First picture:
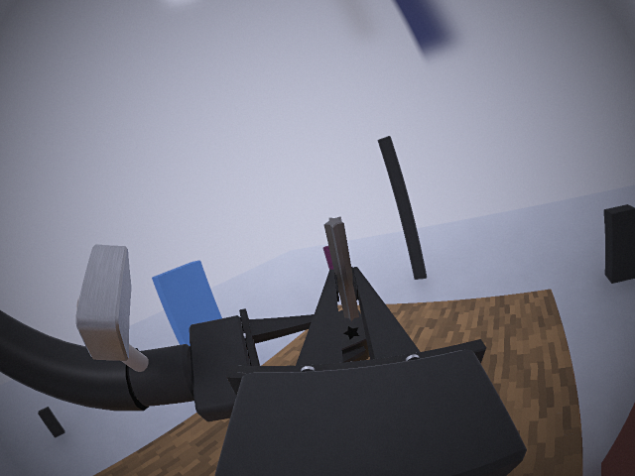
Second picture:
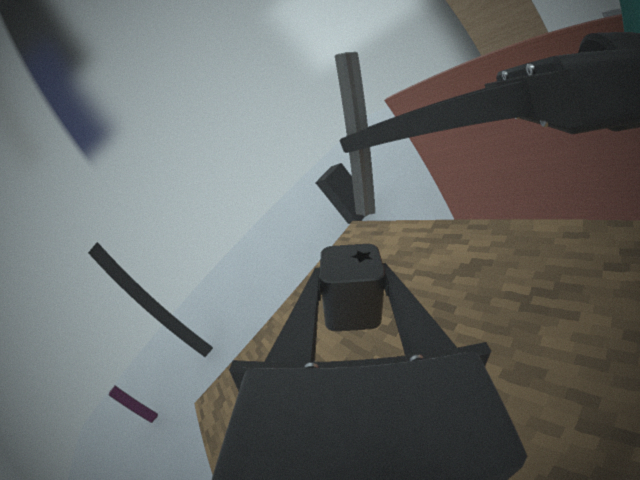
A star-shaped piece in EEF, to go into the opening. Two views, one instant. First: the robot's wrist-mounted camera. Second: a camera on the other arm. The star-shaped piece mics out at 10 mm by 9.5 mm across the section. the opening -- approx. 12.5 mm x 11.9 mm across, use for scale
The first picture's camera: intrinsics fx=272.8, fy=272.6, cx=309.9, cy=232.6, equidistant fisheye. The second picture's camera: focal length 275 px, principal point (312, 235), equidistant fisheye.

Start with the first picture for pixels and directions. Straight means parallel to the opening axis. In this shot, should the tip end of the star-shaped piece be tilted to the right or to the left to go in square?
It should be tilted to the left.

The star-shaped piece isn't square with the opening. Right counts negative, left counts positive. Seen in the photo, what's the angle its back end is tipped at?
4°

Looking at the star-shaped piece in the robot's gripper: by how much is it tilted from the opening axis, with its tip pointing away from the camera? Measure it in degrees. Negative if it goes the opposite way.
-2

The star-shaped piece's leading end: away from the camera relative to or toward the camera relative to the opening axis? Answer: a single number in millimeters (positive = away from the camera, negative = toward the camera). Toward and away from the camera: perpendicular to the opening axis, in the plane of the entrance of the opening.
-2.2

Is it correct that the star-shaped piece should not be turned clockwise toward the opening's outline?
No

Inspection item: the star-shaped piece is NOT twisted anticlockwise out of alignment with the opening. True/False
False
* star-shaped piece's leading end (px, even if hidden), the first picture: (352, 315)
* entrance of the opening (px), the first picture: (351, 332)
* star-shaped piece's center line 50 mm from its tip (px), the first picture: (342, 262)
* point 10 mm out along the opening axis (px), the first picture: (351, 325)
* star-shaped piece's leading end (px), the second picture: (366, 213)
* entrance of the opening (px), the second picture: (362, 256)
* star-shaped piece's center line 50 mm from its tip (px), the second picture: (355, 113)
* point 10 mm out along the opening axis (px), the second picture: (362, 240)
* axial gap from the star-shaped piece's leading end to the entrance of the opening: 26.0 mm
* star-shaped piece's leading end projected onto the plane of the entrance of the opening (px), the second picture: (366, 255)
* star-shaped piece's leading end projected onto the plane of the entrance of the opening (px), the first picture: (353, 334)

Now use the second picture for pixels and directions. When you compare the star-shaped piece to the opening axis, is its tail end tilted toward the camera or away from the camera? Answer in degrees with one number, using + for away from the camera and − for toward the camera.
-3

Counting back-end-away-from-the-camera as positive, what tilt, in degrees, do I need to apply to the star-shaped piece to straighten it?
3 degrees
